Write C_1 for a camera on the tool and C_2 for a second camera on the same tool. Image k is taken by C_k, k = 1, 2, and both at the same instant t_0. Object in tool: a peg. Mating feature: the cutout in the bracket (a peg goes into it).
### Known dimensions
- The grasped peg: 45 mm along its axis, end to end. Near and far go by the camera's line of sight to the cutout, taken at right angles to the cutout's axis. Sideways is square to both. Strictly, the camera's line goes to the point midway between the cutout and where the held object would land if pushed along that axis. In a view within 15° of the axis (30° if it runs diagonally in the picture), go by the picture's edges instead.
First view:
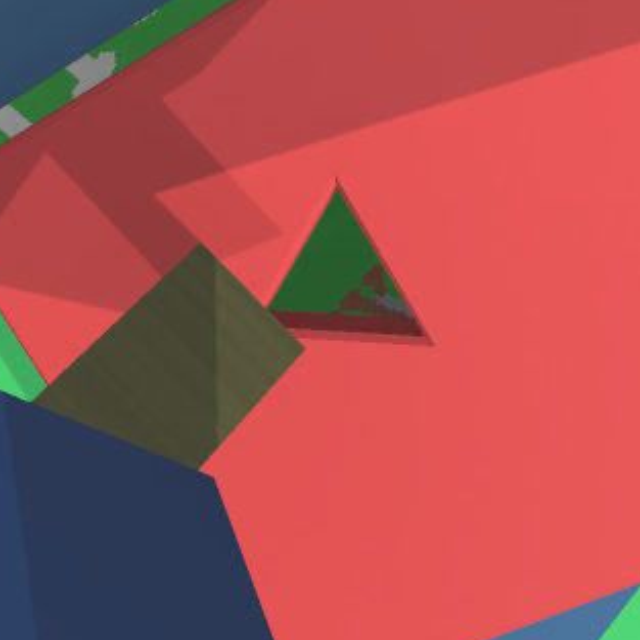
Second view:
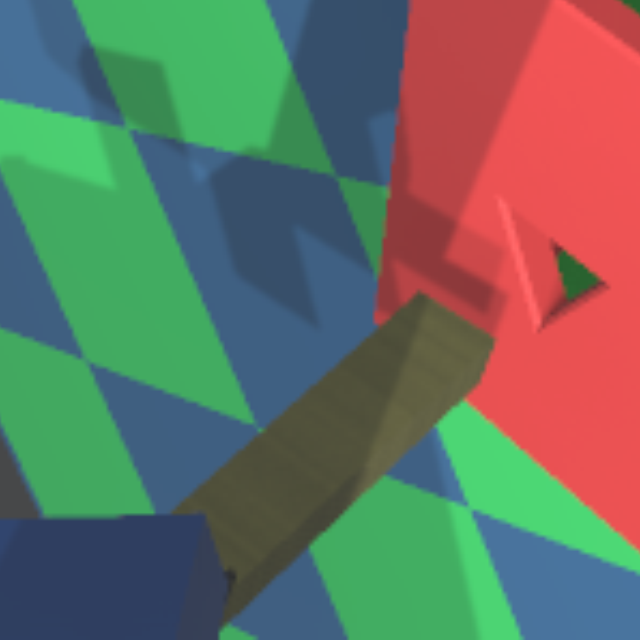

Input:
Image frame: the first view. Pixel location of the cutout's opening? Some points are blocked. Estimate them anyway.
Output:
[335, 286]
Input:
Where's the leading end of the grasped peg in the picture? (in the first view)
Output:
[228, 319]
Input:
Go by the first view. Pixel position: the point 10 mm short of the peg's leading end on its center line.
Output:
[142, 408]
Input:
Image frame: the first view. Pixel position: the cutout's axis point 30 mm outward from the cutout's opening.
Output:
[159, 541]
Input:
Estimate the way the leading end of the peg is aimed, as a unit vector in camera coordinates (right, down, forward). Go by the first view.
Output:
[0.49, -0.51, 0.70]
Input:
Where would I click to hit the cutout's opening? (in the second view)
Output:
[546, 271]
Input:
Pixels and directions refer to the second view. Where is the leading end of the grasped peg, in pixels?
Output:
[465, 337]
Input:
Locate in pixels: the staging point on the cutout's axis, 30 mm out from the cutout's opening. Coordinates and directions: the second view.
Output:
[154, 583]
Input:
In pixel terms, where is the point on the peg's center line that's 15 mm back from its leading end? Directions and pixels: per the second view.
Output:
[279, 510]
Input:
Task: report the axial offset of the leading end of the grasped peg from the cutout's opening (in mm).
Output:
4.9 mm
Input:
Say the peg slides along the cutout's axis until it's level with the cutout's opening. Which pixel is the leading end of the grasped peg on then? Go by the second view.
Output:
[518, 295]
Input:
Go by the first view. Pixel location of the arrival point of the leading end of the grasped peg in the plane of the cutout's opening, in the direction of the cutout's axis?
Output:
[254, 287]
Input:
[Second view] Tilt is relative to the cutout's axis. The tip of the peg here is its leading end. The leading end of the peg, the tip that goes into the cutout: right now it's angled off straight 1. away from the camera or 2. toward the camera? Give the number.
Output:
2
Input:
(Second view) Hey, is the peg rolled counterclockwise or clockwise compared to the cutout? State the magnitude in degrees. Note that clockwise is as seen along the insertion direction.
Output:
counterclockwise, 15.8°
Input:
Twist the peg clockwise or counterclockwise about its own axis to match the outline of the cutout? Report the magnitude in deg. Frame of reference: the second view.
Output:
clockwise, 15.8°
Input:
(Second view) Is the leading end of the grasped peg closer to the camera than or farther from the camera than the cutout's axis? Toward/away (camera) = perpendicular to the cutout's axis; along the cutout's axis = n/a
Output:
farther
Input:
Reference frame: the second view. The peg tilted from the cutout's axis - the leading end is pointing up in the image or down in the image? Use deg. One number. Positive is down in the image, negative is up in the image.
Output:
-4.6
